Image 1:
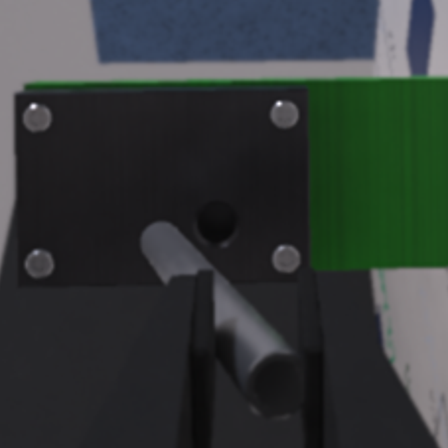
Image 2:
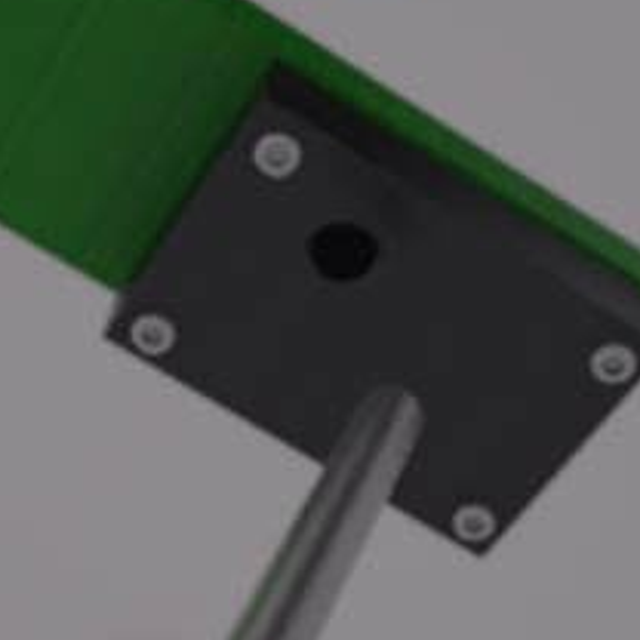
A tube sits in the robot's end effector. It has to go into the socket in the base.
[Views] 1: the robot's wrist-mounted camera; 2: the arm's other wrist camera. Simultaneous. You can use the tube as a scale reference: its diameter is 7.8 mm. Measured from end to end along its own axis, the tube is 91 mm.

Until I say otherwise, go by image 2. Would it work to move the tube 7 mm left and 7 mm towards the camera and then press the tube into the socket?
No. Tilt the tube's rear end 12° right and 6° away from the camera, pivoting on its leading end. Then make that move, and push it straight in.
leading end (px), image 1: [160, 241]
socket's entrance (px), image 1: [216, 224]
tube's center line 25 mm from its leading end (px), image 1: [181, 267]
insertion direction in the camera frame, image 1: [-0.04, -0.02, 1.00]
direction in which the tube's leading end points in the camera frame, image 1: [-0.27, 0.00, 0.96]
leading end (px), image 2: [391, 415]
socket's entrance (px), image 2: [343, 256]
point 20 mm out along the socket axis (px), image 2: [336, 326]
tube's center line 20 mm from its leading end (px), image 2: [352, 488]
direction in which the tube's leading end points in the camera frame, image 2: [0.30, -0.36, 0.88]
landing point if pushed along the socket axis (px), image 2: [394, 305]
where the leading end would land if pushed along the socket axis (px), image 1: [172, 215]

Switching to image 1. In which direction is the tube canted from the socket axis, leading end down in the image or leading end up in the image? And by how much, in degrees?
1° down
